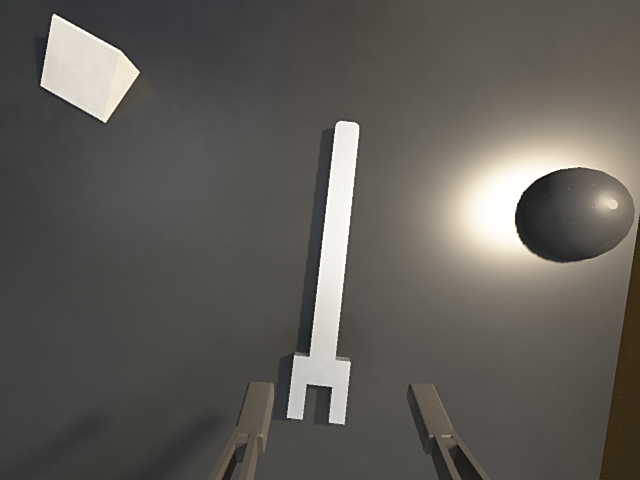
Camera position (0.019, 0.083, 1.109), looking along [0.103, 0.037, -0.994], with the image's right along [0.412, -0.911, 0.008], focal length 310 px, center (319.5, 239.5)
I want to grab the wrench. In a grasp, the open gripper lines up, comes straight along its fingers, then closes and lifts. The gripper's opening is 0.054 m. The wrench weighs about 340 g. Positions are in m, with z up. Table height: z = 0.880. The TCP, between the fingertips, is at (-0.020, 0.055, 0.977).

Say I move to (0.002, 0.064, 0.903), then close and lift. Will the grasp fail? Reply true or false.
true

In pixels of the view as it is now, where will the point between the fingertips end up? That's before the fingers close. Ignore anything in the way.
(331, 310)

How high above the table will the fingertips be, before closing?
0.023 m
